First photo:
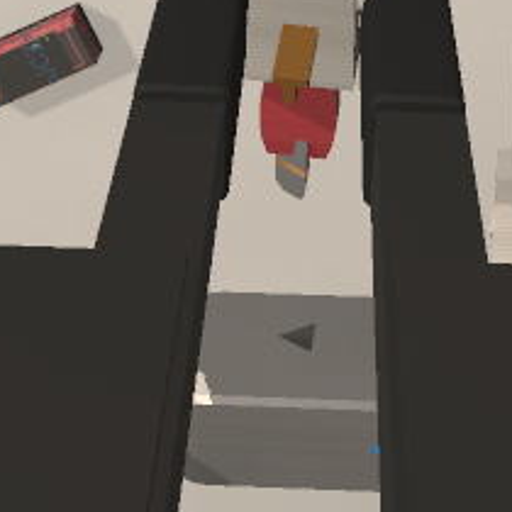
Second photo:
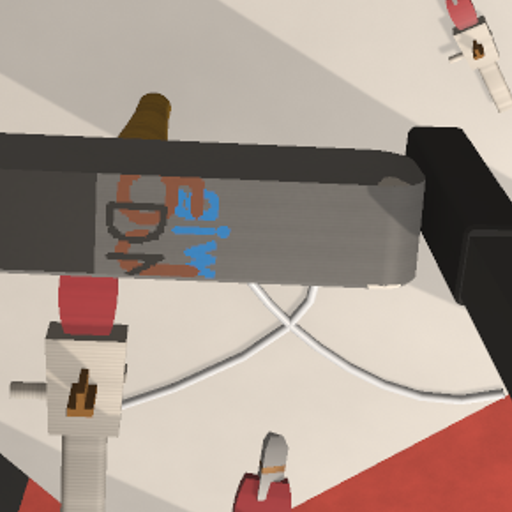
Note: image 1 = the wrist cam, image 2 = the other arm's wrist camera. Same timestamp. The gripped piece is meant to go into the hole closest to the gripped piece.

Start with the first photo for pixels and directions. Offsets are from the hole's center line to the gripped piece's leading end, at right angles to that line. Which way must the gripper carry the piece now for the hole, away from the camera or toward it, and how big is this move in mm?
Away from the camera, 4.4 mm.
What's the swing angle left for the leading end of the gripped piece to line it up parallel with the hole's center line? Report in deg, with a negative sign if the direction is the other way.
-4.5
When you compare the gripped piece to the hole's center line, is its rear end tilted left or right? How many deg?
4.5° right
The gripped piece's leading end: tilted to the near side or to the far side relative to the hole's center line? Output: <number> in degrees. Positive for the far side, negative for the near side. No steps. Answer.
7.5
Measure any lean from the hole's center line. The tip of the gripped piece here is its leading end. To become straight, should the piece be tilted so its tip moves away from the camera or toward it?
It should be tilted so its tip moves toward the camera.
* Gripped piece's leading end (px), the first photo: (295, 191)
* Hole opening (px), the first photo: (301, 335)
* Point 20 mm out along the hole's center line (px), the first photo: (294, 220)
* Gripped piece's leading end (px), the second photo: (274, 434)
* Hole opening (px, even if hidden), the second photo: (291, 259)
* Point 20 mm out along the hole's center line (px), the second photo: (283, 376)
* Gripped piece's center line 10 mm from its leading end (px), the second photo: (264, 493)
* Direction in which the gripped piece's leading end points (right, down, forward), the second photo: [0.15, -0.98, -0.14]
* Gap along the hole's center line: 28.2 mm
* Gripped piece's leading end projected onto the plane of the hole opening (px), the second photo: (286, 268)
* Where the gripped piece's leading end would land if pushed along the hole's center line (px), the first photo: (306, 358)
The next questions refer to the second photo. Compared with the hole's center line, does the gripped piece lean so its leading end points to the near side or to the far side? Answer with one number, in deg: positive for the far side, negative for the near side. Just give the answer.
7.2
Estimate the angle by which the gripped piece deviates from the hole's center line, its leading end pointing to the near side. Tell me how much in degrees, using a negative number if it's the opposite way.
-7.2
